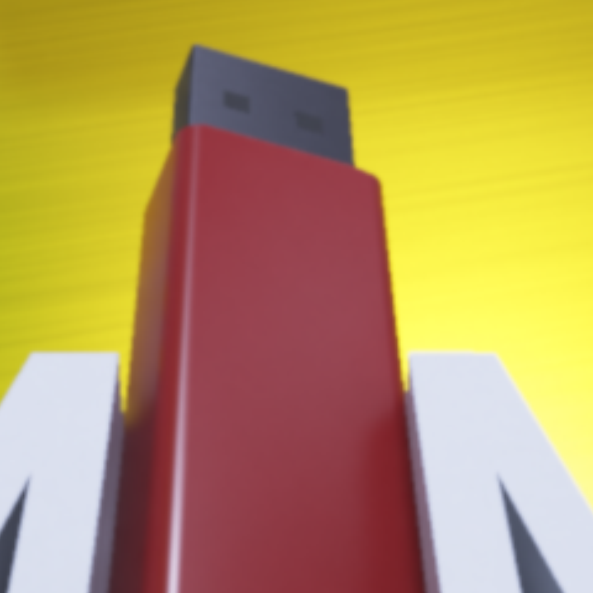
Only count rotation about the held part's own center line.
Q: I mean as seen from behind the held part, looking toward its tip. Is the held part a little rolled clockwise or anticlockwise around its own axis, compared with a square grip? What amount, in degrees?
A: clockwise, 20°
